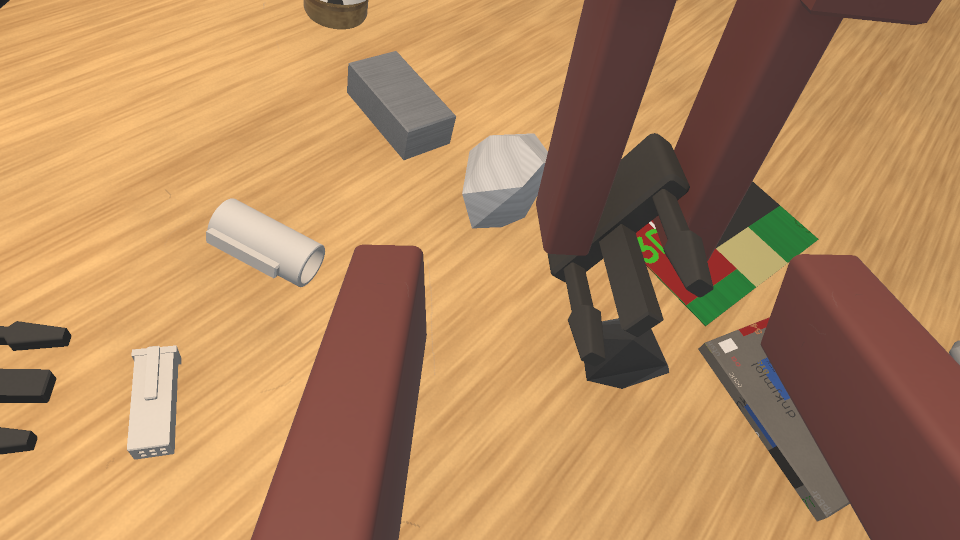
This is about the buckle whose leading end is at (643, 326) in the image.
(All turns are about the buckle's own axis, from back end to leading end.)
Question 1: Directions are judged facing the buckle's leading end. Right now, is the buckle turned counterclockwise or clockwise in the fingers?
Clockwise
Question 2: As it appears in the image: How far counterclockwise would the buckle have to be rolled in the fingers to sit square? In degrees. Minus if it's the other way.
31
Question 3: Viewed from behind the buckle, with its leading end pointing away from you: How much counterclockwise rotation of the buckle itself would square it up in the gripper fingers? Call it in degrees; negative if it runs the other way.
-31
